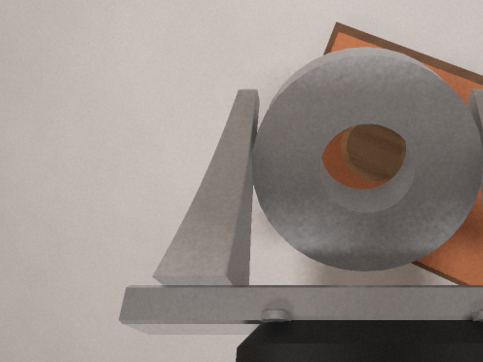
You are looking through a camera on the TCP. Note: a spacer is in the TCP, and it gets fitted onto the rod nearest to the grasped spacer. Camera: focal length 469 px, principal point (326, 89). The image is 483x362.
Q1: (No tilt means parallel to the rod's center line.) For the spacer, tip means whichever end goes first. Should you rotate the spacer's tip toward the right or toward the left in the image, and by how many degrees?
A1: Toward the right, 10°
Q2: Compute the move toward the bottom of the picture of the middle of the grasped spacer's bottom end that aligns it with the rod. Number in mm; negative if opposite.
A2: 0.1
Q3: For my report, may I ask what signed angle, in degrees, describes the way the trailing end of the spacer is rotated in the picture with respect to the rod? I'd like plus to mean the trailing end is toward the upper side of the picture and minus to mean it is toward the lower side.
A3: -16°
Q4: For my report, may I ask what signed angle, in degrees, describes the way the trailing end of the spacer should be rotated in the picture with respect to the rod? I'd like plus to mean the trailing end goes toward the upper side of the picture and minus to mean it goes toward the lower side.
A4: +16°
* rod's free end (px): (374, 147)
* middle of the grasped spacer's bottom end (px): (363, 149)
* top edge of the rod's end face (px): (374, 119)
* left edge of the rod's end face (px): (346, 146)
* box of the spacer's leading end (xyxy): [260, 47, 467, 242]
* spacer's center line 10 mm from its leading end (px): (366, 165)
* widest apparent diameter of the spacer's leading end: 207 px
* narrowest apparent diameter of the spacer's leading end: 194 px
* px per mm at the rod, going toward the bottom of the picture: 3.9
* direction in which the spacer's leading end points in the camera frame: [0.00, -0.23, 0.97]
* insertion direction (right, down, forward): [0.19, 0.04, 0.98]
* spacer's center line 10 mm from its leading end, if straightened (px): (358, 153)
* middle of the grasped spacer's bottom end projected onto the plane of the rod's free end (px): (367, 146)
